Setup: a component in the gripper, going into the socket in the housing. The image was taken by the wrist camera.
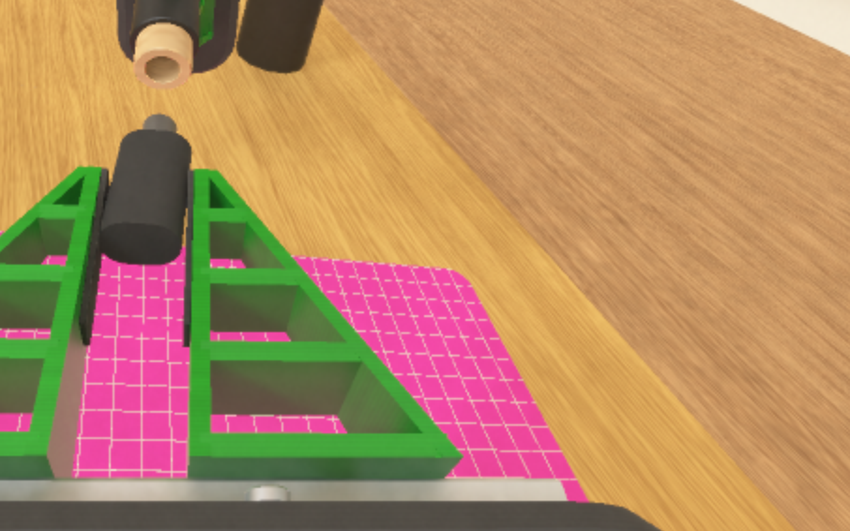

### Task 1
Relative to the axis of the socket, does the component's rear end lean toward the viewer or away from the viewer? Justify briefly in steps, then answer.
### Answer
If it were straight, the component would be seen about 48° from end-on
It's seen about 40° from end-on
Its rear end leans 48 - 40 = 8° toward the viewer, so its tip points away from the viewer
Final answer: toward
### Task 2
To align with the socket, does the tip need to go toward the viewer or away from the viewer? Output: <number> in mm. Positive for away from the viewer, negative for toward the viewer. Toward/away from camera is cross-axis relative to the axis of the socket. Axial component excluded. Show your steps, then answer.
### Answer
Tip at (160, 126), socket at (162, 69)
Gap along the axis ≈ 13.4 mm
Pushed straight in, it lands at (163, 80)
Its miss has a component of 10.9 px away from the viewer
Scale that way ≈ 3.34 px/mm
Offset = 10.9 / 3.34 = 3.3 mm
Final answer: -3.3
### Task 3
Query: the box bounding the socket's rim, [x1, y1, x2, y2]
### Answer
[144, 56, 180, 82]
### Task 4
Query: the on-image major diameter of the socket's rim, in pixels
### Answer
36 px
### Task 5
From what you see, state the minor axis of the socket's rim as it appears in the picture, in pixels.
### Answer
26 px
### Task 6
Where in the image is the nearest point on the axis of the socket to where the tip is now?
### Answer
(158, 115)
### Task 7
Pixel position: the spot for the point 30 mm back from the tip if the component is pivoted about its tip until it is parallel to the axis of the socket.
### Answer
(150, 258)
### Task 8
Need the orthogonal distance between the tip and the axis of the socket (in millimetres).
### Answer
3.3 mm
